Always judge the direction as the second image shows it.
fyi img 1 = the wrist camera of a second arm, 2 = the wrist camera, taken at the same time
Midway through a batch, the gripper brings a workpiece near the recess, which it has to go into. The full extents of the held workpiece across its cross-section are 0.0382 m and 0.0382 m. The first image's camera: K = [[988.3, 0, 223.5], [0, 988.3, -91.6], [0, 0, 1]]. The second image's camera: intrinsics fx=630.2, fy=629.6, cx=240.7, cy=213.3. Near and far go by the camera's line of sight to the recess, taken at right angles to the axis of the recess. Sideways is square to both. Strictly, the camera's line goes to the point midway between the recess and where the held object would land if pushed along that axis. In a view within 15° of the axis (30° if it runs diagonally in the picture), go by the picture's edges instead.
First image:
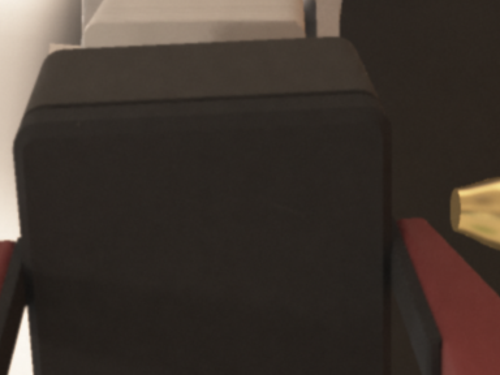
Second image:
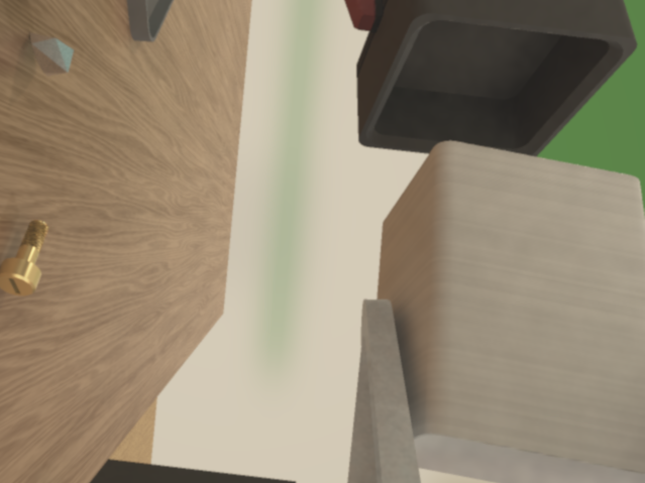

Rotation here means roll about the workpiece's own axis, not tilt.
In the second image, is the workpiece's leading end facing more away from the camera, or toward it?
Away
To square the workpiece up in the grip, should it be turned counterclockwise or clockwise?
Counterclockwise
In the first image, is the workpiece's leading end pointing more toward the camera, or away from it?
Toward
